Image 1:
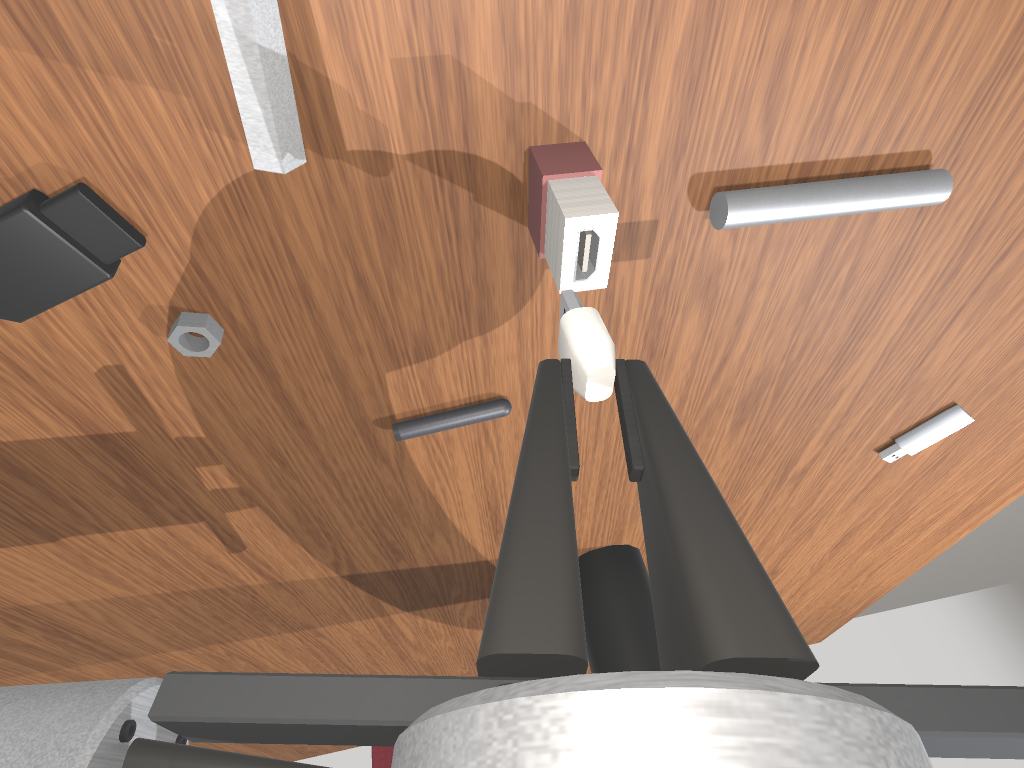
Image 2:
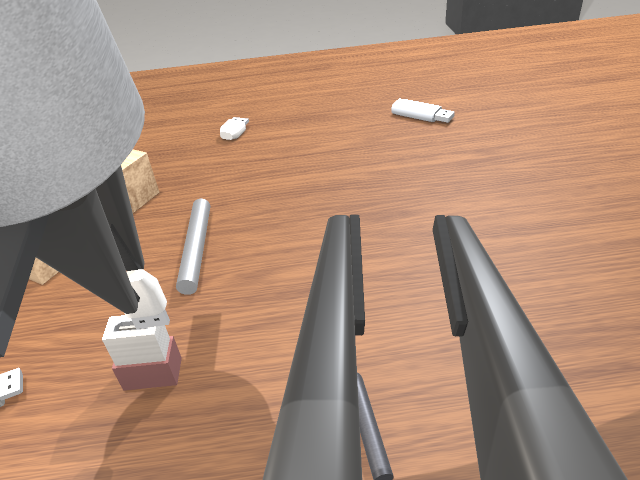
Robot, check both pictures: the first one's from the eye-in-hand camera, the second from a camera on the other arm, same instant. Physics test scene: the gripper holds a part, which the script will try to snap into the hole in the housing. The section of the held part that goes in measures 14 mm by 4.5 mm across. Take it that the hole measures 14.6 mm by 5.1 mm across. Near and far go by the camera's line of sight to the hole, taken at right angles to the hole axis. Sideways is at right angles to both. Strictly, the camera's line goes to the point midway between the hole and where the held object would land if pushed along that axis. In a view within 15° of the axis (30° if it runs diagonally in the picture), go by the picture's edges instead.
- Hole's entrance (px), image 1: (587, 255)
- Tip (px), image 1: (568, 311)
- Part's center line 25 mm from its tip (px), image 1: (596, 377)
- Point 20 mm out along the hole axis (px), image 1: (611, 306)
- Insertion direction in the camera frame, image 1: [-0.18, -0.74, 0.65]
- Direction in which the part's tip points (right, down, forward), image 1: [-0.19, -0.70, 0.69]
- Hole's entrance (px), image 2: (131, 325)
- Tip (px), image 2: (153, 323)
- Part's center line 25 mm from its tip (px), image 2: (133, 280)
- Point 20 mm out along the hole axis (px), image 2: (116, 293)
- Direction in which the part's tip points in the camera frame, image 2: [0.13, 0.77, 0.63]
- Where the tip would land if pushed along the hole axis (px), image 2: (157, 332)
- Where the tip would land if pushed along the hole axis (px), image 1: (562, 296)
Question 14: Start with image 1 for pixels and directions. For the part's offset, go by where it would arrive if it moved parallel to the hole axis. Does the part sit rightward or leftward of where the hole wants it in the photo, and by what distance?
Leftward, 10.0 mm
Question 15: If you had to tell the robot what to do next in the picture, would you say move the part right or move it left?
I'd say move it right.
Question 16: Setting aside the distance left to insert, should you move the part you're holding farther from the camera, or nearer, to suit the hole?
Nearer
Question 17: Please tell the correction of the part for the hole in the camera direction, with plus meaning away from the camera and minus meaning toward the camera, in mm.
-9.3 mm
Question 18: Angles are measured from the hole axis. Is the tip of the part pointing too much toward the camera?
No
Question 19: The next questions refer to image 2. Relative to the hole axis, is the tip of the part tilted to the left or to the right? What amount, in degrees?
Right, 2°
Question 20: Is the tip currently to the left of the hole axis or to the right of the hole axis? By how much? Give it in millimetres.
Right, 8.6 mm
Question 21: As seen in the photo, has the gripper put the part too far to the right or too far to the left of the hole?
It has put it too far to the right.
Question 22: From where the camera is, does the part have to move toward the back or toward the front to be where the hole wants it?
back
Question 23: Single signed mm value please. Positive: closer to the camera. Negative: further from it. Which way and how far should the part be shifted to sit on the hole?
-10.6
